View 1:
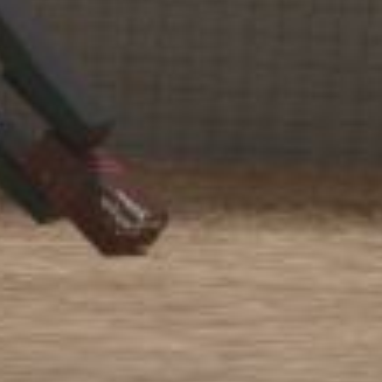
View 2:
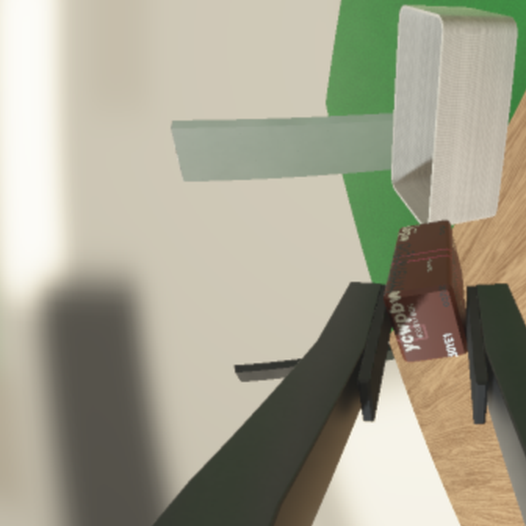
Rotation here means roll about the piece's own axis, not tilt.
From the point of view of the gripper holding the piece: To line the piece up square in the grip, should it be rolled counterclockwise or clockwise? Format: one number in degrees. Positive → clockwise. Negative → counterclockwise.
12
